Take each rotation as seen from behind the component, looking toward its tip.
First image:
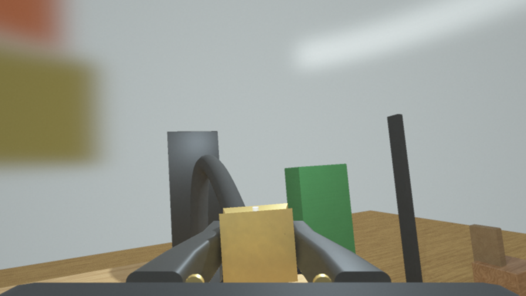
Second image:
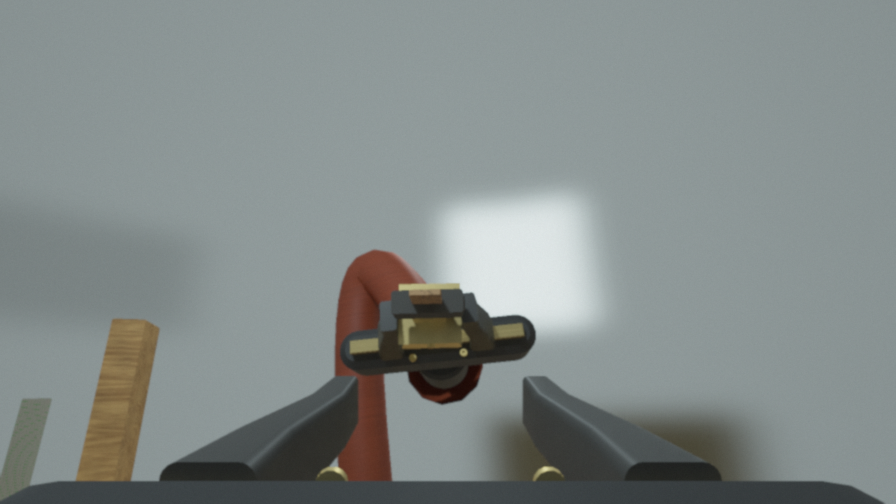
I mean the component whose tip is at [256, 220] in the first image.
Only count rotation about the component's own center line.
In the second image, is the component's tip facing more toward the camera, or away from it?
Toward
